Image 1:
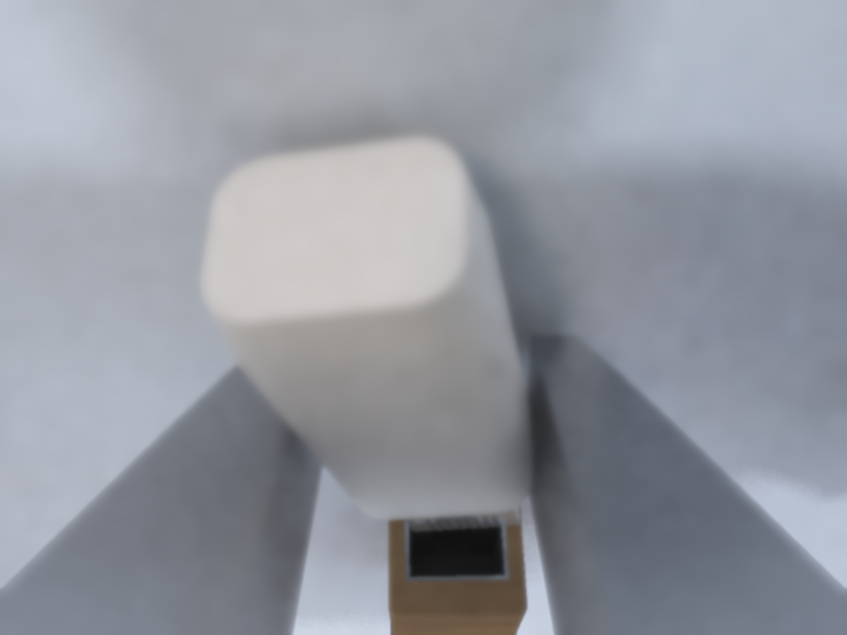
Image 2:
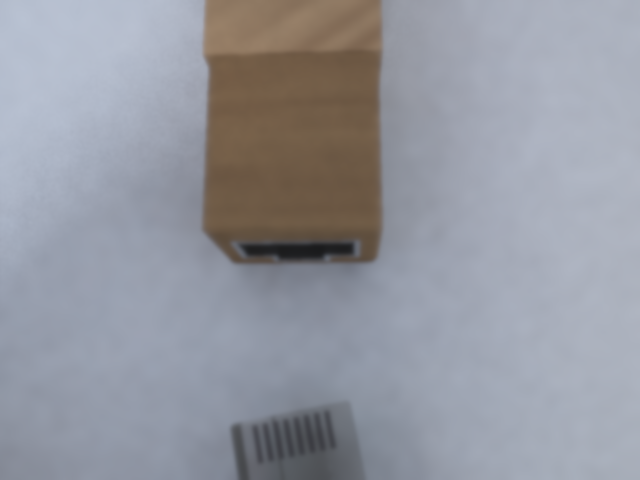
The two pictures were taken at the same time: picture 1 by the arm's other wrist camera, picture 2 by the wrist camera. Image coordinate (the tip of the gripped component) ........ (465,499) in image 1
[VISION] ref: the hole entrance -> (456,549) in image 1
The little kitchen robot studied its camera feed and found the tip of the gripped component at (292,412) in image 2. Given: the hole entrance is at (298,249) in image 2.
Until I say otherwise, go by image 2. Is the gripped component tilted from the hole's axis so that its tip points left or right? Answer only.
Left

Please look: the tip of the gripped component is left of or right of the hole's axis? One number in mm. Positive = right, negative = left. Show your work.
Tip at (292,412), hole at (298,249)
Gap along the axis ≈ 16.5 mm
Pushed straight in, it lands at (293,250)
Its miss has a component of 4.5 px left
Scale that way ≈ 9.52 px/mm
Offset = 4.5 / 9.52 = 0.5 mm
Final answer: -0.5

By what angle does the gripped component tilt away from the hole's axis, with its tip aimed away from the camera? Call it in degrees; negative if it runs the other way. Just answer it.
2

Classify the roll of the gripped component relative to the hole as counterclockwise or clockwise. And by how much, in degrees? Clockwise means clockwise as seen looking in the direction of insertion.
Clockwise, 1°

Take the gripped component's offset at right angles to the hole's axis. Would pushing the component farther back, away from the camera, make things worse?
Yes

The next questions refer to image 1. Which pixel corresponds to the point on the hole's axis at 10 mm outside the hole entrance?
(458,524)

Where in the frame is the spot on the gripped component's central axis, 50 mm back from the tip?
(342,246)

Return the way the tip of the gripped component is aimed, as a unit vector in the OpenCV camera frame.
[0.19, 0.49, 0.85]

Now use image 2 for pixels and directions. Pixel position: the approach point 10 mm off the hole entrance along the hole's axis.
(297,345)

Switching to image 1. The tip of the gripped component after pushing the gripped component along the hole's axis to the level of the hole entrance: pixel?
(460,542)

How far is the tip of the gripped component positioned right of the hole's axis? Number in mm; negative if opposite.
0.4
